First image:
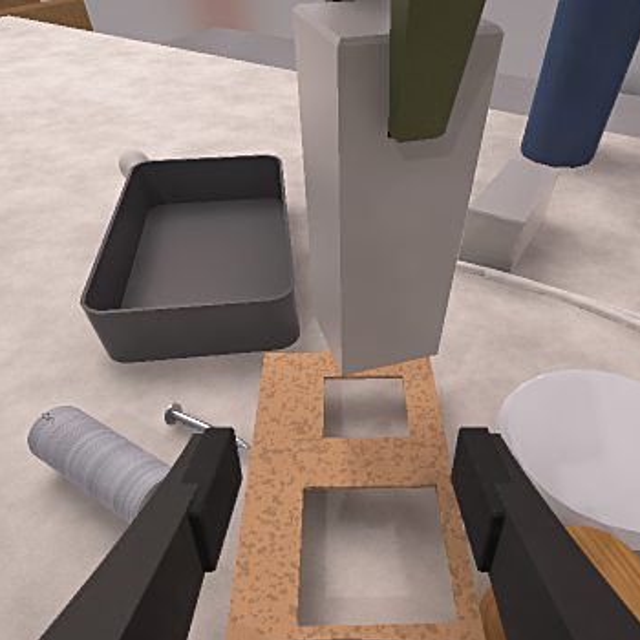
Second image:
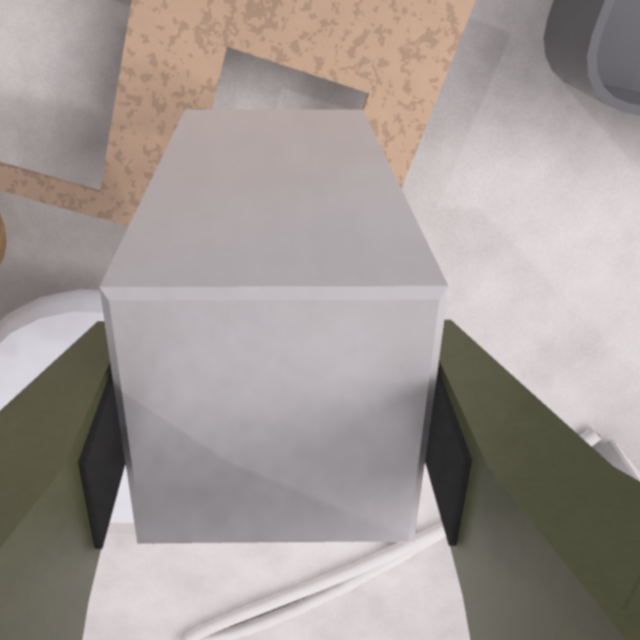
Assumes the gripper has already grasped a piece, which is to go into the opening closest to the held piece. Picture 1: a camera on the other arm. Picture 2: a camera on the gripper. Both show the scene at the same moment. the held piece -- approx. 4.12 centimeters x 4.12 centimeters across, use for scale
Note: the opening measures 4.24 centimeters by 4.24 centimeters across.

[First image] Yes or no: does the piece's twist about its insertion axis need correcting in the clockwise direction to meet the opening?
Yes
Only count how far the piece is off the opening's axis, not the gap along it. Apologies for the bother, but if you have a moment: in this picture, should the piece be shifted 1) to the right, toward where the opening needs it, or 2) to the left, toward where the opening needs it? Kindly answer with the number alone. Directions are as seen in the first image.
2
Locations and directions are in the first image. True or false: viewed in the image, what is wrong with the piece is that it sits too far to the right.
True
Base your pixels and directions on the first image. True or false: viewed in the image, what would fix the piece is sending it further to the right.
False
